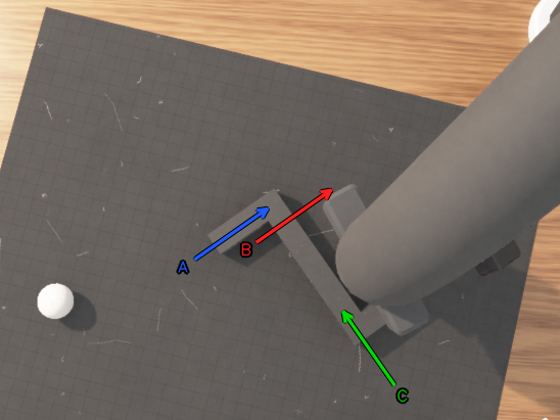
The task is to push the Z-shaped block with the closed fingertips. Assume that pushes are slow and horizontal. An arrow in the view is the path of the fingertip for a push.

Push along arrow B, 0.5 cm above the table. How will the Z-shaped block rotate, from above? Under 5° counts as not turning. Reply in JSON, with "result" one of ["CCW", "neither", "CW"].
{"result": "CW"}
